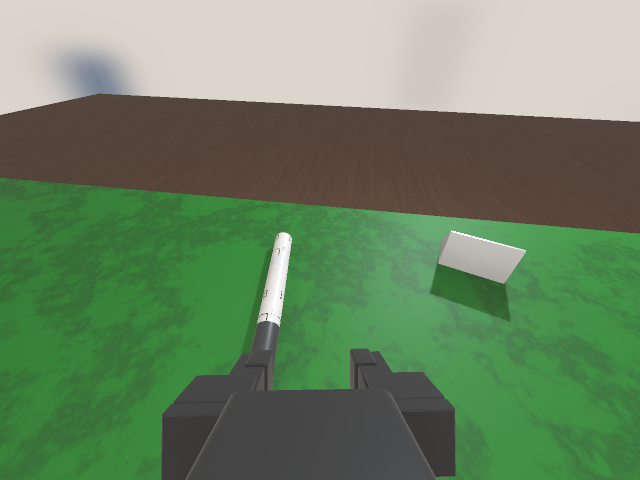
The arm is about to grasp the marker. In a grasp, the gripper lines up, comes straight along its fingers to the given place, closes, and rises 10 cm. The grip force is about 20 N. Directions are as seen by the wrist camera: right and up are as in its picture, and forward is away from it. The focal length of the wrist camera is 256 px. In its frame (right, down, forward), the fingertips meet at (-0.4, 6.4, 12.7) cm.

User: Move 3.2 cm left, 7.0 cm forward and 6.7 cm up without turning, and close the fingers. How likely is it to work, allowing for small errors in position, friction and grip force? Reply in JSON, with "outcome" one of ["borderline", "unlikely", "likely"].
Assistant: {"outcome": "unlikely"}

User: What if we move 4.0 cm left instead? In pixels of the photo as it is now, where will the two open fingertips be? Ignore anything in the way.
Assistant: (190, 369) and (268, 368)

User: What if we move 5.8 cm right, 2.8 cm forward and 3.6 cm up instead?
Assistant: (378, 286) and (440, 285)

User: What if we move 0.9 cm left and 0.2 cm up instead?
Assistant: (254, 366) and (331, 365)

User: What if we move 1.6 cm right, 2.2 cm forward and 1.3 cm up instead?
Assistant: (306, 326) and (371, 326)

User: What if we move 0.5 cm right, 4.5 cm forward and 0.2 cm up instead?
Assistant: (292, 331) and (349, 331)

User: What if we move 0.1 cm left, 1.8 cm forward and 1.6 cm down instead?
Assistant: (276, 382) and (343, 381)

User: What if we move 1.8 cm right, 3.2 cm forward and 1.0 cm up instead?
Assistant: (312, 327) and (373, 326)
